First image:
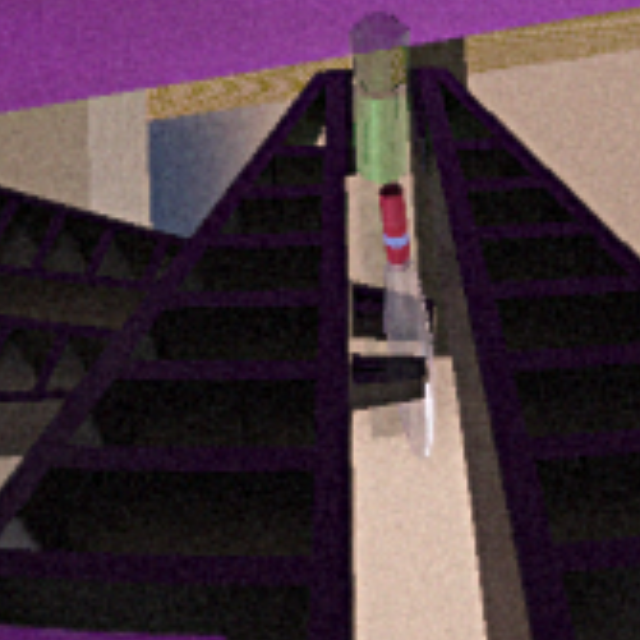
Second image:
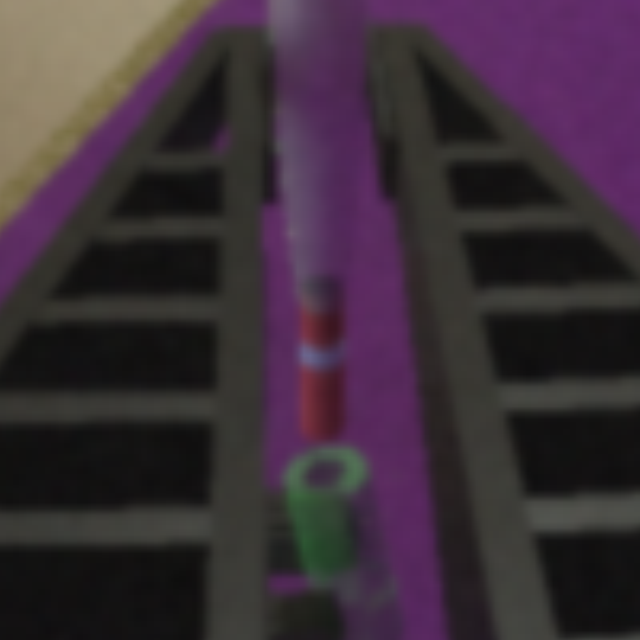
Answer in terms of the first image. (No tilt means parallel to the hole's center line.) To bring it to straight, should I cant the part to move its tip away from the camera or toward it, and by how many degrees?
Tip away from the camera, 10°

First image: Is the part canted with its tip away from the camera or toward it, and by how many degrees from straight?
Tip toward the camera, 10°

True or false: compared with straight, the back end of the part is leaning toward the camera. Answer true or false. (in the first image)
false

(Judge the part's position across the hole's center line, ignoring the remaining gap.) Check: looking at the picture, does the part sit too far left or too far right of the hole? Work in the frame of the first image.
Too far right

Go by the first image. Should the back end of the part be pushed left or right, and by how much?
Left, 5°

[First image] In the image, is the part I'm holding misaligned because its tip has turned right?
No
